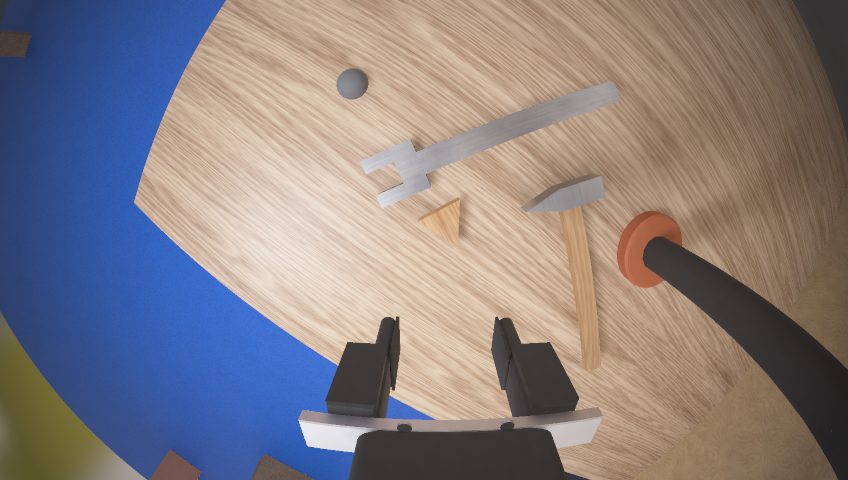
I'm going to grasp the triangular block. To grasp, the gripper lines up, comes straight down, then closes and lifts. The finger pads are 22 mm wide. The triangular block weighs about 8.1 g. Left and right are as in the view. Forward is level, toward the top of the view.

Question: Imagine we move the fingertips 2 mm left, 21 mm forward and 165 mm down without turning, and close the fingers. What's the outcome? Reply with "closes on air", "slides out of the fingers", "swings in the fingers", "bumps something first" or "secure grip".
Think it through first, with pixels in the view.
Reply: Open fingertips: [412, 219] and [462, 220]
Their height above the table: 7 mm
Way in: clear.
The fingers overlap it by 8 mm from their tips.
Width at the pads: 38 mm
Once gripped, the pads press on it head-on.
Weight: about 8.1 g
Center of mass: [444, 220], 4 mm horizontally from the middle of where it's gripped
The pads can hold that.
Answer: secure grip

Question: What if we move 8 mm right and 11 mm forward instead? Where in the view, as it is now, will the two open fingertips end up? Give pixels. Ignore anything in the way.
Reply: [415, 316] and [510, 315]

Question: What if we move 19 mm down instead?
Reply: [402, 315] and [487, 315]

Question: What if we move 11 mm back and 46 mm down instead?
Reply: [406, 309] and [479, 309]

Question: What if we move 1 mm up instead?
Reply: [399, 334] and [493, 334]
